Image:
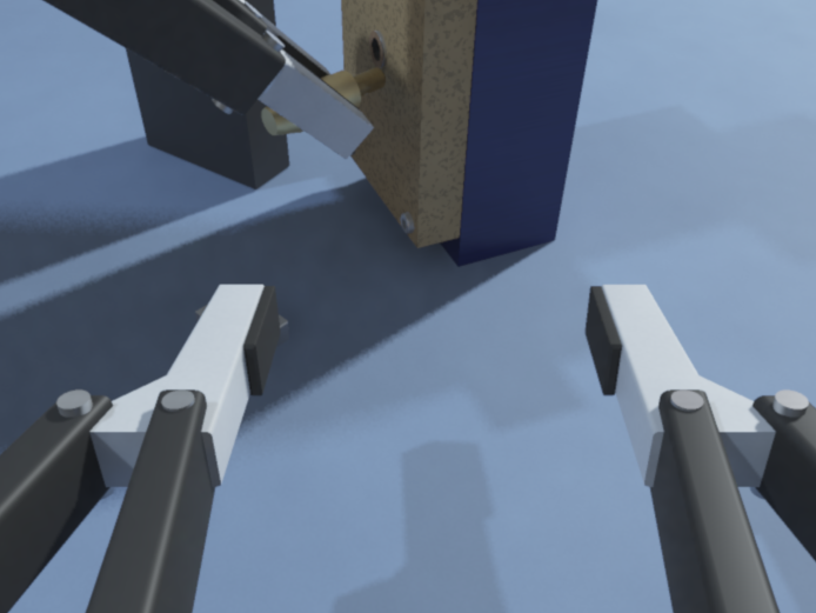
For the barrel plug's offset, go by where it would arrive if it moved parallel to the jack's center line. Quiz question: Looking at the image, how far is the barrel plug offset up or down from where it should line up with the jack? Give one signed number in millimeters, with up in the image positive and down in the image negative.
-7 mm
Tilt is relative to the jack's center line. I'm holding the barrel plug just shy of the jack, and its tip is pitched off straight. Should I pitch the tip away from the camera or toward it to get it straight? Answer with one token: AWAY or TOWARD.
TOWARD
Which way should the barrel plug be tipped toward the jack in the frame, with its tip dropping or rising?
dropping
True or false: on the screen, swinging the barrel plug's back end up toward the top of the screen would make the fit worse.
False
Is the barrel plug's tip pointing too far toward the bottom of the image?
No
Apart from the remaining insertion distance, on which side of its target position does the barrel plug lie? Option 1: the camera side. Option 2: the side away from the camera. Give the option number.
1
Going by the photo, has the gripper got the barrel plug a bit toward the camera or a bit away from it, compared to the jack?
A bit toward the camera, 7 mm.
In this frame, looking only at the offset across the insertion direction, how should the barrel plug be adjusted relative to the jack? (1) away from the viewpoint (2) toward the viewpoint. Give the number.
1
